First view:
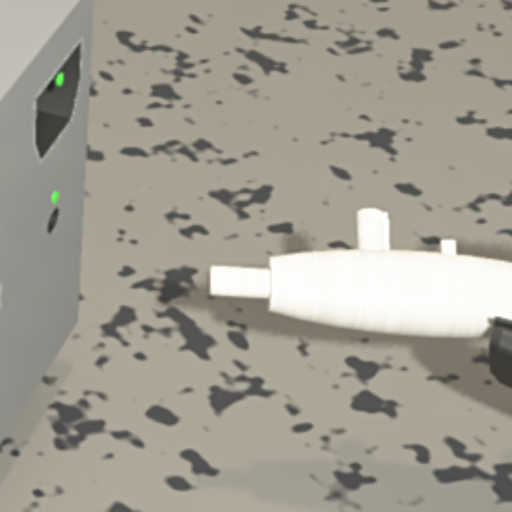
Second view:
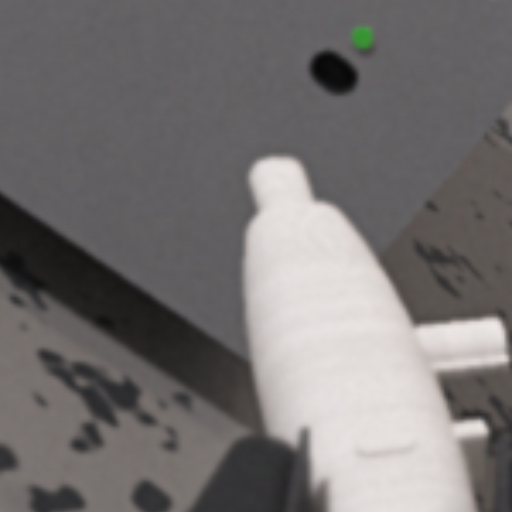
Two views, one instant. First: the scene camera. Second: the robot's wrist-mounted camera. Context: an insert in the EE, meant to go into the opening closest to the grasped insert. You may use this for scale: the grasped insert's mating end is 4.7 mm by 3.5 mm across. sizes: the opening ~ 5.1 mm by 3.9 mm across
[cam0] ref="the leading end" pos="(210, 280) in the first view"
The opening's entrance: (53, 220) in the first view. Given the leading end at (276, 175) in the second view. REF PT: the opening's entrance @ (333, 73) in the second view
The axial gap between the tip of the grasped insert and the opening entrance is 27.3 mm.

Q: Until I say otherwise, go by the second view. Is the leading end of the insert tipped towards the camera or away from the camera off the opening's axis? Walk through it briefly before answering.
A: Leading end at (276, 175)
30 mm back along its center line: (352, 409)
If it were straight, that would be at (234, 337)
The difference has a component of 54.5 px away from the camera
At about 12.09 px/mm, that's 54.5 / 12.09 = 4.5 mm
Its rear end leans asin(4.5 / 30) = 9° that way, so its leading end points towards the camera
=> towards
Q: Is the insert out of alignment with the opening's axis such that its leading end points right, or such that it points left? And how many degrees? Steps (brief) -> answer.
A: Leading end at (276, 175)
30 mm back along its center line: (352, 409)
If it were straight, that would be at (234, 337)
The difference has a component of 133.9 px right
At about 13.98 px/mm, that's 133.9 / 13.98 = 9.6 mm
Its rear end leans asin(9.6 / 30) = 19° that way, so its leading end points left
=> 19° left
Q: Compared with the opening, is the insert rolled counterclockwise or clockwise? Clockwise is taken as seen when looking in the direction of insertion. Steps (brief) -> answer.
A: Across its leading end, its midline runs from (248, 177) to (302, 173)
Matched to the opening, that would run from (253, 163) to (297, 186)
So it's rolled about 36° counterclockwise
=> counterclockwise
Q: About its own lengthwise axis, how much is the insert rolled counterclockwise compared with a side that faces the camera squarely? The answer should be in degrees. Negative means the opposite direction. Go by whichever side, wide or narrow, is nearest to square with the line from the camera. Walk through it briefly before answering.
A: Across its leading end, its midline runs from (248, 177) to (302, 173)
Square to the camera, that would run from (249, 183) to (302, 167)
So it's rolled about 15° clockwise
=> -15
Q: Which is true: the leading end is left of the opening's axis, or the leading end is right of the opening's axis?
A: left
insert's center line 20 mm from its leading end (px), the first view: (341, 288)
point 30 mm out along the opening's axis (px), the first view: (232, 268)
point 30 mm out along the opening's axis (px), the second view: (308, 191)
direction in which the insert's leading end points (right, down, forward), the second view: [-0.29, -0.72, 0.63]
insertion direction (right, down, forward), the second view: [-0.03, -0.56, 0.83]
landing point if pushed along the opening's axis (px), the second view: (303, 69)
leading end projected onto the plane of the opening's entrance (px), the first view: (47, 236)
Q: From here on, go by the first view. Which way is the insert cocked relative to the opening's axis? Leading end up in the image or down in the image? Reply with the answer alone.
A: down
